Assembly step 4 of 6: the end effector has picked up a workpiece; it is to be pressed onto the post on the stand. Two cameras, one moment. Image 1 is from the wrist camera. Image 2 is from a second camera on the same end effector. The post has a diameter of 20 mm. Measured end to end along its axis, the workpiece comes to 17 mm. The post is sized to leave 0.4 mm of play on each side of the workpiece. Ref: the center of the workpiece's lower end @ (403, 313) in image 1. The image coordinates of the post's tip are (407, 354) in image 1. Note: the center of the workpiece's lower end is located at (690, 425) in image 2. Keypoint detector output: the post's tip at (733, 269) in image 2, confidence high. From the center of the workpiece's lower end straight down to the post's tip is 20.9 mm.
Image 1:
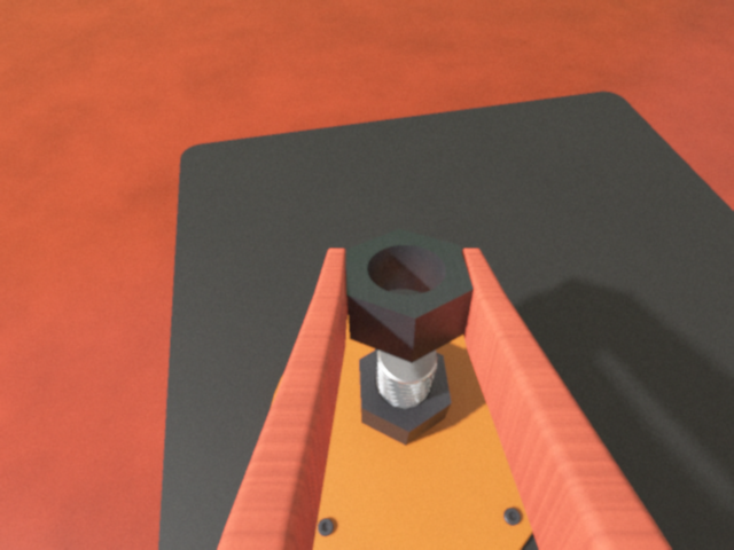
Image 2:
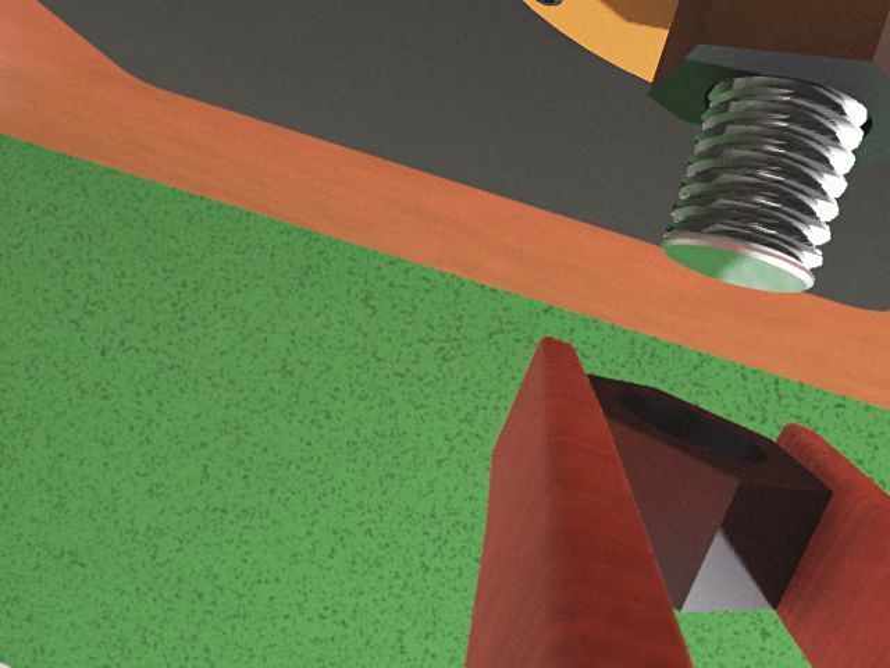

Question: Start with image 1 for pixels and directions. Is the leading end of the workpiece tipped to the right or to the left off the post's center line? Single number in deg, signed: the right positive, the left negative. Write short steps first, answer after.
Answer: Leading end at (403, 313)
10 mm back along its center line: (405, 287)
If it were straight, that would be at (406, 294)
The difference has a component of 2.0 px to the left
At about 3.65 px/mm, that's 2.0 / 3.65 = 0.5 mm
Its back end leans asin(0.5 / 10) = 3° that way, so its leading end points to the right
So: 3

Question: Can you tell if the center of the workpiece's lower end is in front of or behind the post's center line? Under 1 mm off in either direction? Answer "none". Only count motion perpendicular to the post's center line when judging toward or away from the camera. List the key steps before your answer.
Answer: Image 1: leading end at (403, 313), post at (407, 354)
Image 2: leading end at (690, 425), post at (733, 269)
Let g be the gap along the axis, d the offset away from image 1's camera, and s the offset to the right in image 1
s ≈ -3.0 mm
In image 1 it looks 11.5 mm out along the axis: 0.44 g + 0.9 d + 0.02 s = 11.5
In image 2 it looks 21.2 mm out along the axis: 0.98 g + 0.18 d - 0.12 s = 21.2
Solving: g = 20.8 mm, d = 2.7 mm
So: behind

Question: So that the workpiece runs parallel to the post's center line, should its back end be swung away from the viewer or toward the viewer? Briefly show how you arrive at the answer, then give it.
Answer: If it were straight, the workpiece would be seen about 31° from end-on
It's seen about 45° from end-on
Its back end leans 45 - 31 = 14° away from the viewer, so its leading end points toward the viewer
So: toward

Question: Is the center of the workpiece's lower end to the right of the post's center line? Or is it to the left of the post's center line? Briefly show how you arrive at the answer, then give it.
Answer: Leading end at (403, 313), post at (407, 354)
Gap along the axis ≈ 20.9 mm
Pushed straight on, it lands at (399, 346)
Its miss has a component of 9.2 px to the left
Scale that way ≈ 3.07 px/mm
Offset = 9.2 / 3.07 = 3.0 mm
So: left
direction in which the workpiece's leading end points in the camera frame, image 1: [0.02, 0.76, 0.65]
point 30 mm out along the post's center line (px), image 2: (660, 489)
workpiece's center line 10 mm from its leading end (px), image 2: (661, 491)
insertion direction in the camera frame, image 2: [0.32, -0.95, 0.03]
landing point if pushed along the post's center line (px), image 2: (738, 277)
